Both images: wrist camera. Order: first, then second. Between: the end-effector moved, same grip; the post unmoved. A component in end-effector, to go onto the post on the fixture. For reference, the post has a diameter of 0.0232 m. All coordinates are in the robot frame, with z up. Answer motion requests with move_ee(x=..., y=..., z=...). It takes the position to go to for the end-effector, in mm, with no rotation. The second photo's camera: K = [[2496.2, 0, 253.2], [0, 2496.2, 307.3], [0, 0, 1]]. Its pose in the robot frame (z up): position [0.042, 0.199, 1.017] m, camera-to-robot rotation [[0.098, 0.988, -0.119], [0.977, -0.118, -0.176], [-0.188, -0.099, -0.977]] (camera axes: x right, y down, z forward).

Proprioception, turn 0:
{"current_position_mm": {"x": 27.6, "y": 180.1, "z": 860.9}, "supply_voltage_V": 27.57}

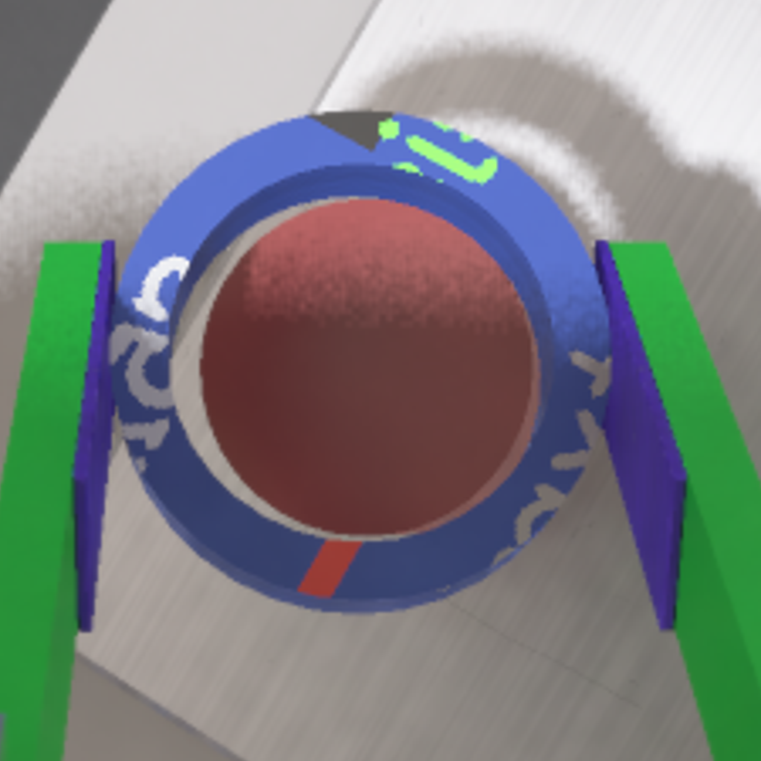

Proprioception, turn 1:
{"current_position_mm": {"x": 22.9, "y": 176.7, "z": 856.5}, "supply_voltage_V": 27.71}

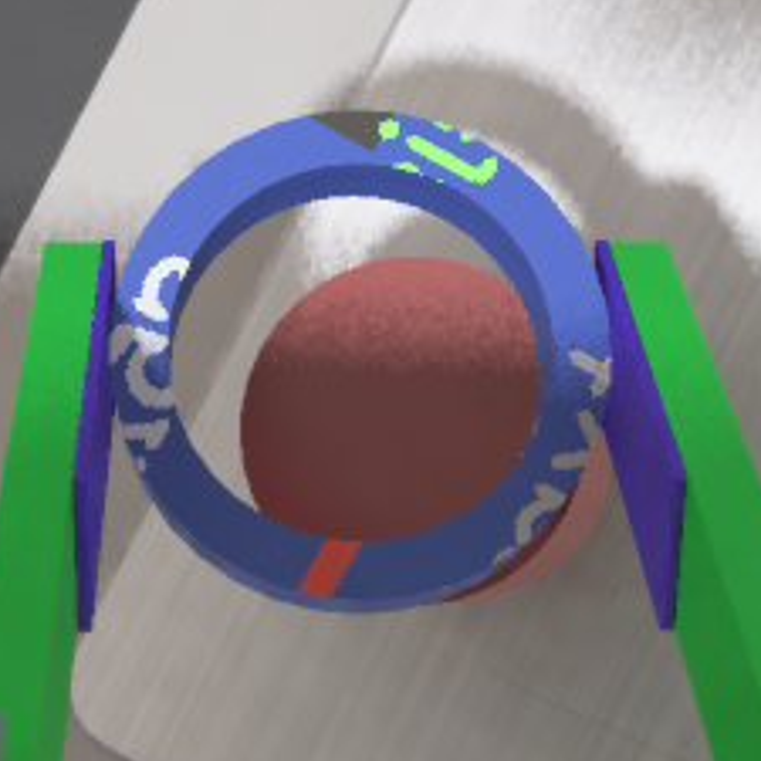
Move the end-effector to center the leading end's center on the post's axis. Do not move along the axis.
move_ee(x=26.4, y=179.2, z=856.5)
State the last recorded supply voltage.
27.71 V
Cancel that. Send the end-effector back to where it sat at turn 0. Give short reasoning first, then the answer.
Now at {"x": 22.9, "y": 176.7, "z": 856.5}
Move by {"x": 4.7, "y": 3.4, "z": 4.4}
x: 22.9 + 4.7 = 27.6
y: 176.7 + 3.4 = 180.1
z: 856.5 + 4.4 = 860.9
Final answer: move_ee(x=27.6, y=180.1, z=860.9)
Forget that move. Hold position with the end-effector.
move_ee(x=22.9, y=176.7, z=856.5)
